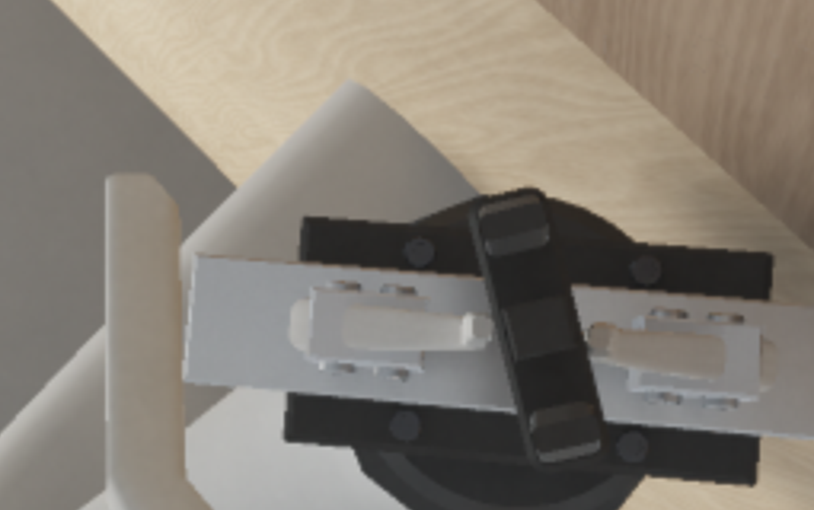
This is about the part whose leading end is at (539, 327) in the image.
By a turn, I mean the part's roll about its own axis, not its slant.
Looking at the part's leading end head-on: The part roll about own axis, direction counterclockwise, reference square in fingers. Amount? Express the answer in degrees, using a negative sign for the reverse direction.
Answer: 18.4
